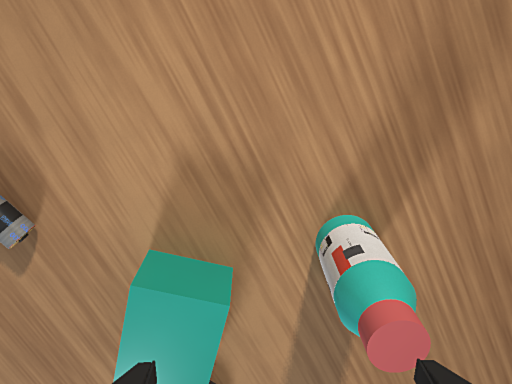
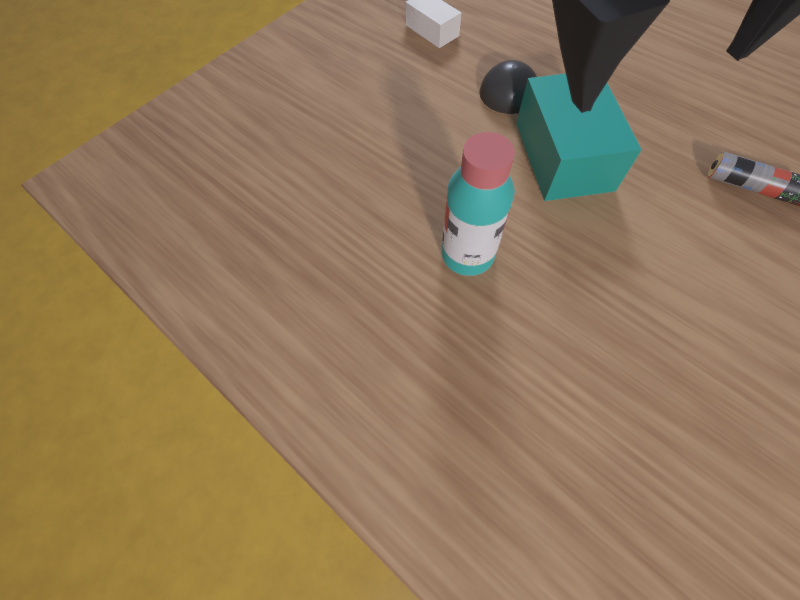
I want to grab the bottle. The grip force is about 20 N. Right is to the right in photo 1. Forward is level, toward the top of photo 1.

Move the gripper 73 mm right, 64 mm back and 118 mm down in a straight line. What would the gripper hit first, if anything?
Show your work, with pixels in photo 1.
Path of the gripper's tip: (286, 369) to (384, 308)
Height above the table: 155 mm to 36 mm
After 131 mm, the body of the gripper hits the bottle at (420, 362).
Answer: The bottle
